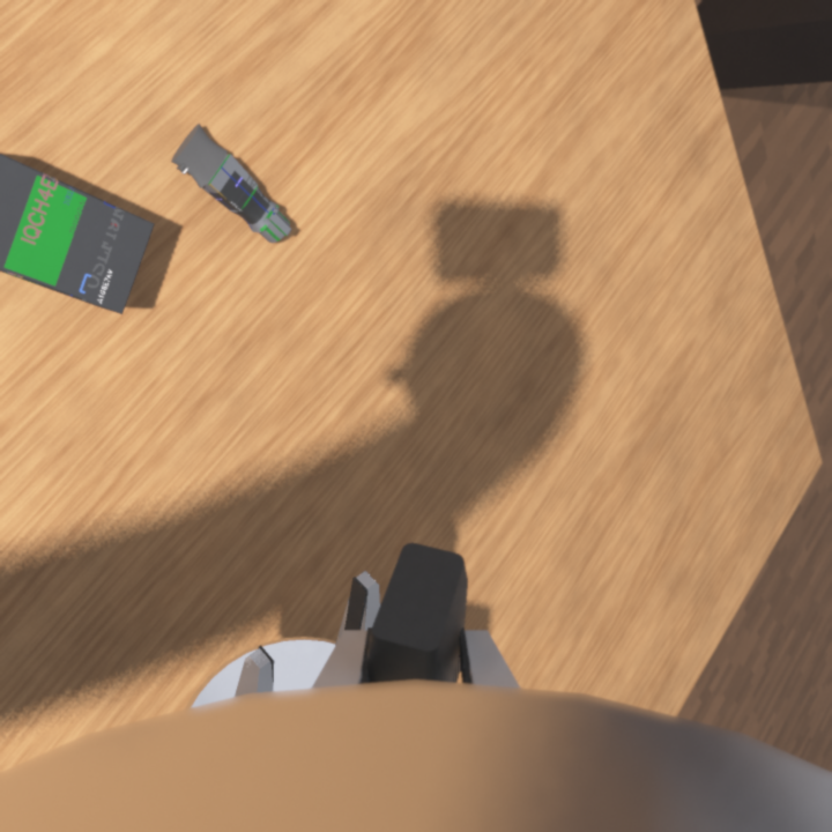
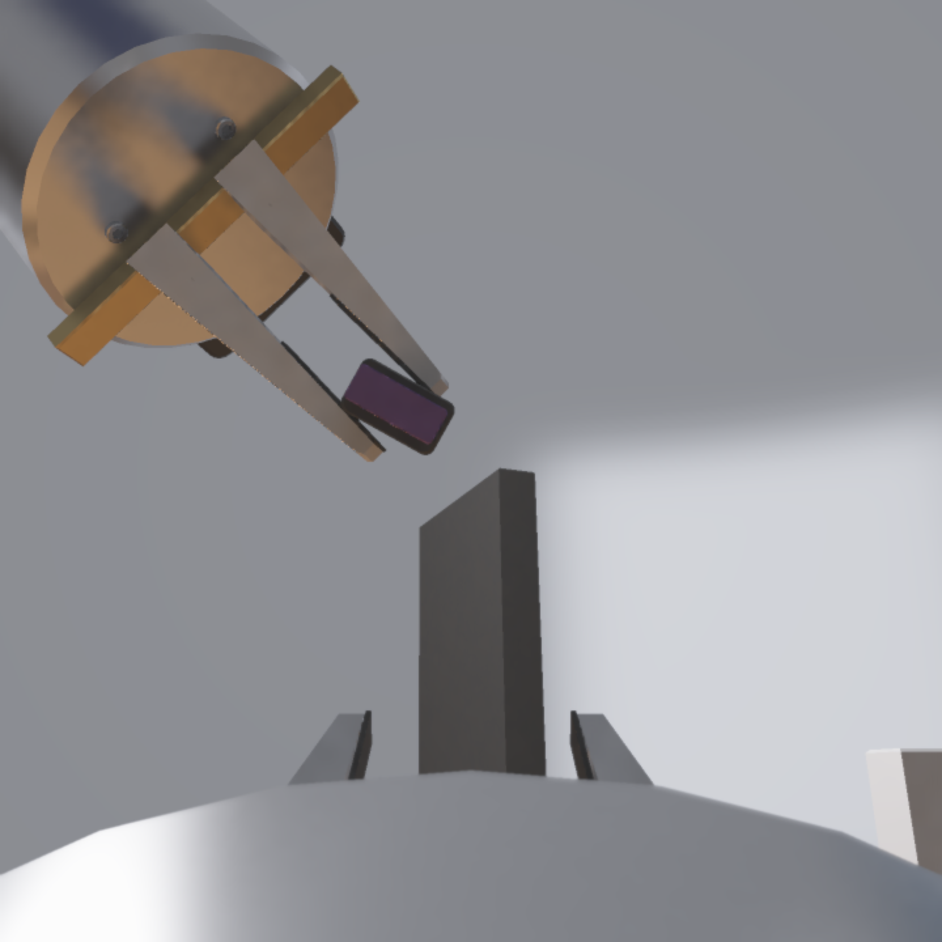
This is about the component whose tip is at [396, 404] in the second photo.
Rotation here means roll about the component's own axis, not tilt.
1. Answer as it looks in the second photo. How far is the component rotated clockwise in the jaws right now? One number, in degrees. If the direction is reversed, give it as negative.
-16.6
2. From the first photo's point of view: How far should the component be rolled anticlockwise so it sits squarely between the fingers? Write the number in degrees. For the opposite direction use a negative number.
16.6
